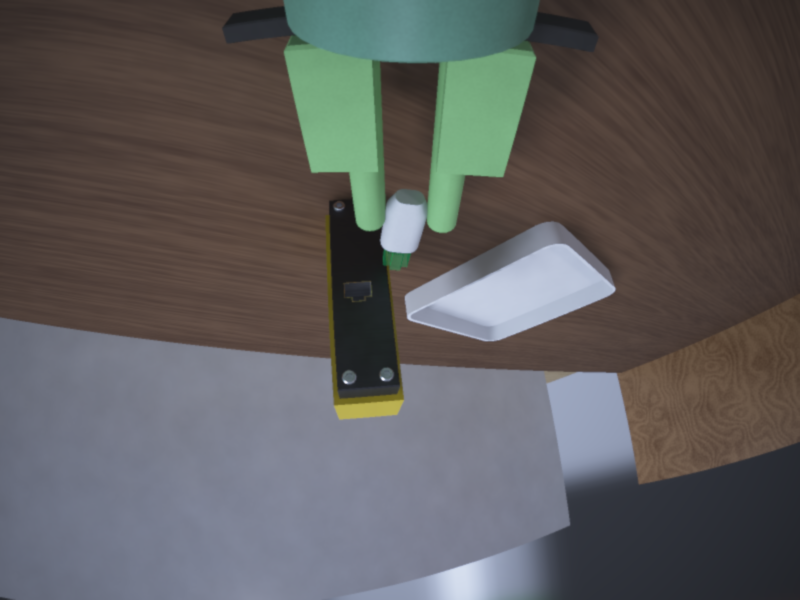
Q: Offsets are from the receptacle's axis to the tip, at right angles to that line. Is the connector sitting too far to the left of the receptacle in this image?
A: No
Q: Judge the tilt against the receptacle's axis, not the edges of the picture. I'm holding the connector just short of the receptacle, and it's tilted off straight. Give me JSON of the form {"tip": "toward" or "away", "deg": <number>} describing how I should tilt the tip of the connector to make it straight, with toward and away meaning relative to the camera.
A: {"tip": "away", "deg": 3}
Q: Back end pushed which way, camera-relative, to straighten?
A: Toward the camera.
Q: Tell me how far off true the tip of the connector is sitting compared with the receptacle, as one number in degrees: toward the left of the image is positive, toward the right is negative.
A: 3°
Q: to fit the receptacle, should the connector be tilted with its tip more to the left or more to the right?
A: right
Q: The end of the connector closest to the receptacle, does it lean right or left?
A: It leans left.
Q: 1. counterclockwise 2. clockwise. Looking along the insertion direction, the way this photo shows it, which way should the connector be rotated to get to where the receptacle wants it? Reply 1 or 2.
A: 1
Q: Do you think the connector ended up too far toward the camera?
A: No
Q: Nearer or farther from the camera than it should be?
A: farther
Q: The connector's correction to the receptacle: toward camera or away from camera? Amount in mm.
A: Toward camera, 14.6 mm.
